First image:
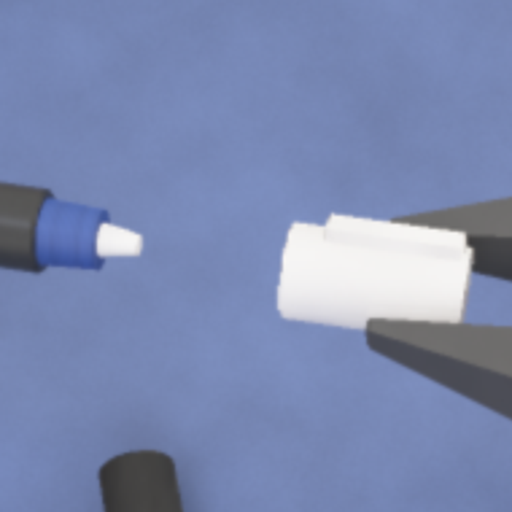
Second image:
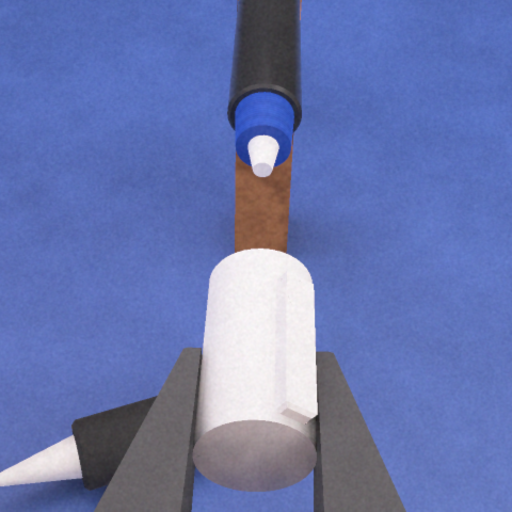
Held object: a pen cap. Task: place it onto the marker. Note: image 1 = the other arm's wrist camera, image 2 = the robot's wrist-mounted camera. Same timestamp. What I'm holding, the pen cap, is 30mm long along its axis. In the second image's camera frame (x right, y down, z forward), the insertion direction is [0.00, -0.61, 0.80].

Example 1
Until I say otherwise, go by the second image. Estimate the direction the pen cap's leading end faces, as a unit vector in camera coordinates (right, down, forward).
[0.00, -0.60, 0.80]

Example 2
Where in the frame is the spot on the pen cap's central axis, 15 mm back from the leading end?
(258, 363)

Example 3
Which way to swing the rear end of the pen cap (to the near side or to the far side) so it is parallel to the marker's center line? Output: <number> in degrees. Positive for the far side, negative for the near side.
0

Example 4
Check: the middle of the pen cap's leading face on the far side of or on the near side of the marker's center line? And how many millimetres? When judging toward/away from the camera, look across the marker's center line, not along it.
2 mm to the far side

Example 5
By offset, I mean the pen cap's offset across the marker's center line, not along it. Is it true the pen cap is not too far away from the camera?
No

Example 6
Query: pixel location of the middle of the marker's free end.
(262, 169)

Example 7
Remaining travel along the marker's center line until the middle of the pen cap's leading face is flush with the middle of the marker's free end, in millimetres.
25 mm

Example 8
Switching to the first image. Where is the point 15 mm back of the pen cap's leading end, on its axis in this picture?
(377, 283)

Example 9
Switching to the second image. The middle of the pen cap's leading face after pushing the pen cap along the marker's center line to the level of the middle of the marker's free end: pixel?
(264, 178)

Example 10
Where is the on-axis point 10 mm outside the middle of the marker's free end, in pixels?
(260, 208)

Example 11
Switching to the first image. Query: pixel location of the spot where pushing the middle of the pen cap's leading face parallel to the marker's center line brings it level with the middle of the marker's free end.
(141, 248)

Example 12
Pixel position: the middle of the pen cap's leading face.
(288, 270)

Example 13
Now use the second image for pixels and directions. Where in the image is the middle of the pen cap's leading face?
(260, 284)

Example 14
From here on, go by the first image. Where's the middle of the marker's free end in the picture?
(138, 245)

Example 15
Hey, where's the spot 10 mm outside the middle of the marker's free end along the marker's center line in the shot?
(197, 254)
